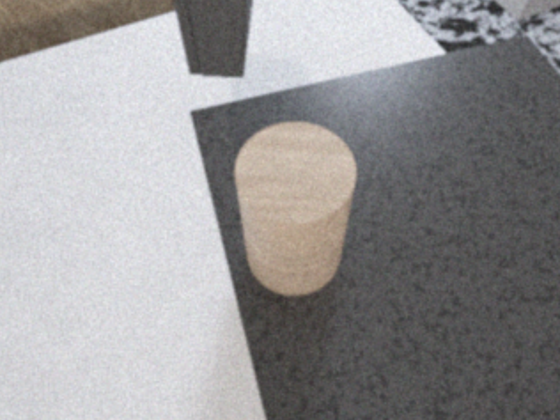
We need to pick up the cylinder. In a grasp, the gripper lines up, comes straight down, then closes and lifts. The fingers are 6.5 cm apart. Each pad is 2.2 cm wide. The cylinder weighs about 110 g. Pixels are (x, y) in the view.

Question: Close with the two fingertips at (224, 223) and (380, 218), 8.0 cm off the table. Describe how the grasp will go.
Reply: It slips out of the fingers as they lift.
